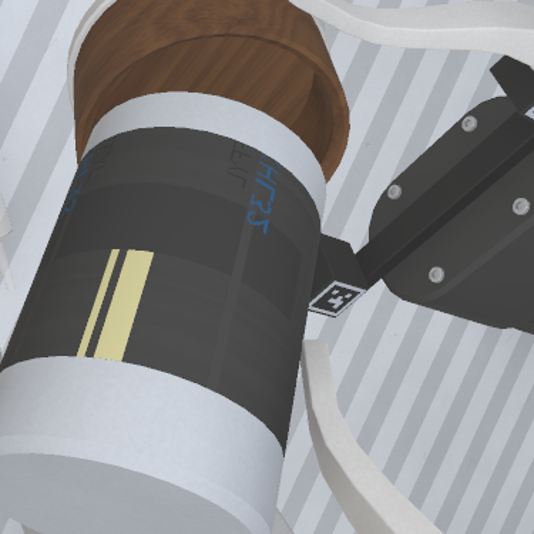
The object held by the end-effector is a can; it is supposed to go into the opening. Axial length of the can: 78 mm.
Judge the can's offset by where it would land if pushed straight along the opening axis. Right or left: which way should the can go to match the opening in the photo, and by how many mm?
Right, 3 mm
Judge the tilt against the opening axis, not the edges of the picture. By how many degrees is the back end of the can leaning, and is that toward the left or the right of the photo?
20°, toward the left.
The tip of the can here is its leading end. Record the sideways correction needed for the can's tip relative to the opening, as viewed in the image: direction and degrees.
Left, 20°
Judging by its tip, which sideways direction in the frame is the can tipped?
Right
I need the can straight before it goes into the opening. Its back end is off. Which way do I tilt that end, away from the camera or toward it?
Toward the camera.
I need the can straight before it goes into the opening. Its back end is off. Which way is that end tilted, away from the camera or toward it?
Away from the camera.
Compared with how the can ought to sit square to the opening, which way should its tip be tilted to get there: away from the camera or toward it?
Away from the camera
